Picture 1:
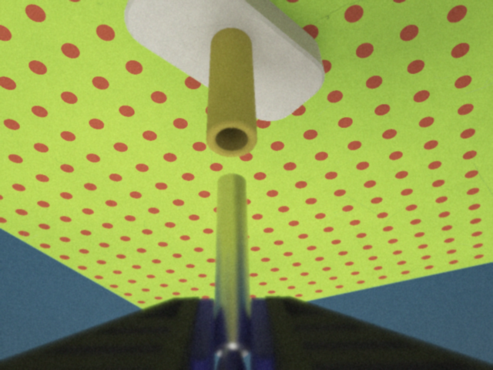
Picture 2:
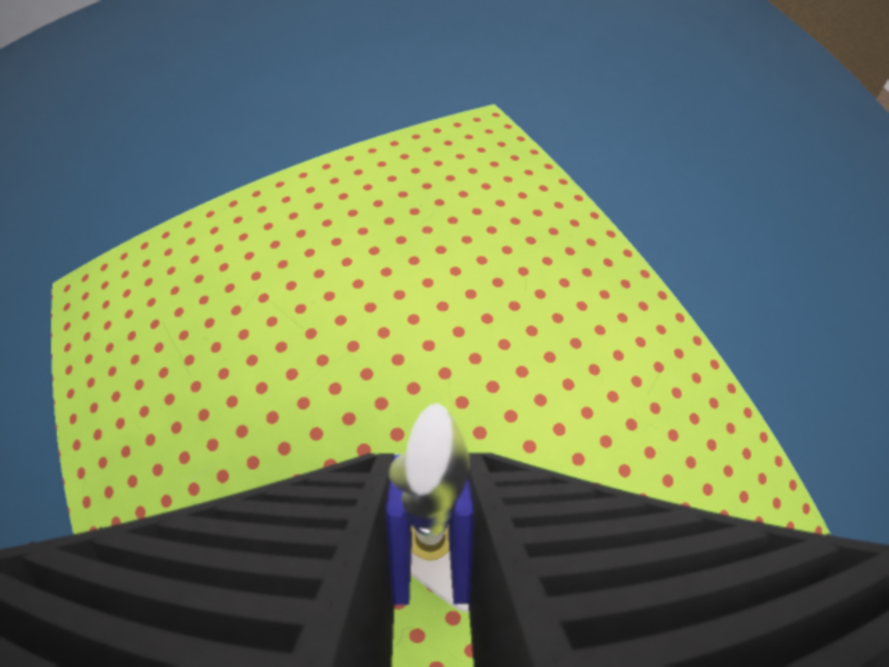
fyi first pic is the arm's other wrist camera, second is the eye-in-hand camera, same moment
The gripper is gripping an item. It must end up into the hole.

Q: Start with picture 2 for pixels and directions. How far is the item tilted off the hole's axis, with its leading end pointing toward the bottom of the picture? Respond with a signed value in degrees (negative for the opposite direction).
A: 0.0
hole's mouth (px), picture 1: [231, 141]
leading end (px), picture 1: [231, 180]
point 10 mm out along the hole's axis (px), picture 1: [231, 179]
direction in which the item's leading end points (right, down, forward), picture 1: [-0.03, -0.78, 0.63]
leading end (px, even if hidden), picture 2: [430, 531]
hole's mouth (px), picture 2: [430, 537]
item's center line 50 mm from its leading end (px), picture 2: [429, 498]
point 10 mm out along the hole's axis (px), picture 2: [430, 534]
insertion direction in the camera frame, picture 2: [-0.03, 0.48, 0.88]
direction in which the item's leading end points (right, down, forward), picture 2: [-0.03, 0.48, 0.88]
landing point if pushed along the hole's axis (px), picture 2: [430, 534]
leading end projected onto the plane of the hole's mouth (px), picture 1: [231, 143]
